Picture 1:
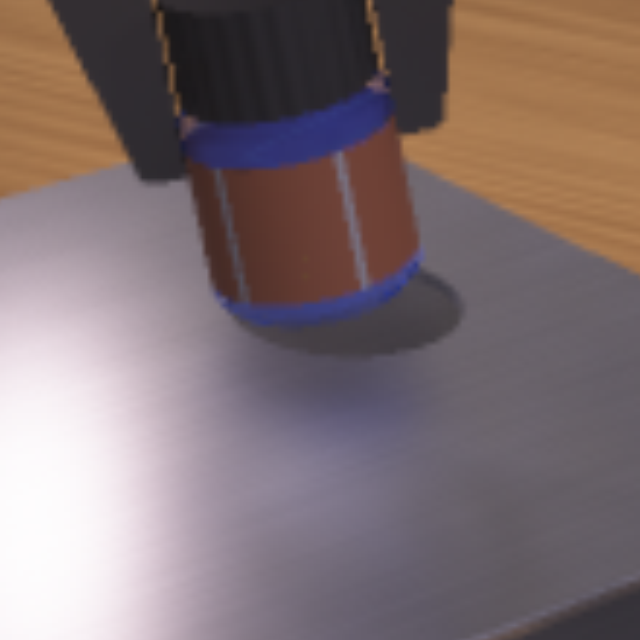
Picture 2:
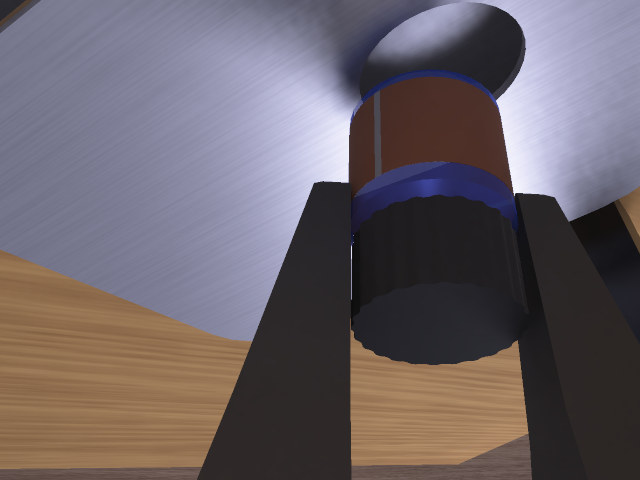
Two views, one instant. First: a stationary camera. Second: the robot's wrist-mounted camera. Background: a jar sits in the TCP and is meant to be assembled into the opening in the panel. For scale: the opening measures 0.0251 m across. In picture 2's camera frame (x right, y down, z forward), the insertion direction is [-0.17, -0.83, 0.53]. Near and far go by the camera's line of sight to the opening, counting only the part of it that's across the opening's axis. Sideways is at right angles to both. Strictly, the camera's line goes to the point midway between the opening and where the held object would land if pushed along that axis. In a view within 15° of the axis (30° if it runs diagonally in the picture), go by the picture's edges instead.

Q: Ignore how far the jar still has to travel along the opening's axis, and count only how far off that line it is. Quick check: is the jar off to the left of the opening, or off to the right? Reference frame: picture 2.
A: It's off to the left.

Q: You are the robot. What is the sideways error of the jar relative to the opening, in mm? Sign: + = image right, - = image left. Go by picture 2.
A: -4.8 mm

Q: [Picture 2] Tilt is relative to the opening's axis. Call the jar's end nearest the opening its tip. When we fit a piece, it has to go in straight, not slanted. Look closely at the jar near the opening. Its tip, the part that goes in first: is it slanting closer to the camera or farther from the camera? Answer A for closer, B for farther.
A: B

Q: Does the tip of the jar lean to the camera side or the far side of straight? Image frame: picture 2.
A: It leans to the far side, by 7°.

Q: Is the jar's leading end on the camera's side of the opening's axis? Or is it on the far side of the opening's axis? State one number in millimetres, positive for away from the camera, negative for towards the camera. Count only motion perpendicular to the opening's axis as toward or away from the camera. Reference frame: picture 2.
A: 3.1
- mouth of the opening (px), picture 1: (345, 304)
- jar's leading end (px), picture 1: (320, 289)
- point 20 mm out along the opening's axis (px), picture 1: (351, 131)
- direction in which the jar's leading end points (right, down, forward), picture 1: [0.20, 0.91, 0.36]
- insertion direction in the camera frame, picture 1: [-0.01, 0.92, 0.40]
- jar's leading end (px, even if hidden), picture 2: (423, 118)
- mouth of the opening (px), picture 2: (442, 73)
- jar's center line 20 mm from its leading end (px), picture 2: (431, 224)
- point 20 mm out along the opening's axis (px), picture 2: (482, 179)
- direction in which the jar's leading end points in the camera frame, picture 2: [0.03, -0.82, 0.58]
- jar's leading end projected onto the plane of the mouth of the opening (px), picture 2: (416, 98)
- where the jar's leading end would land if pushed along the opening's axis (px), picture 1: (319, 324)
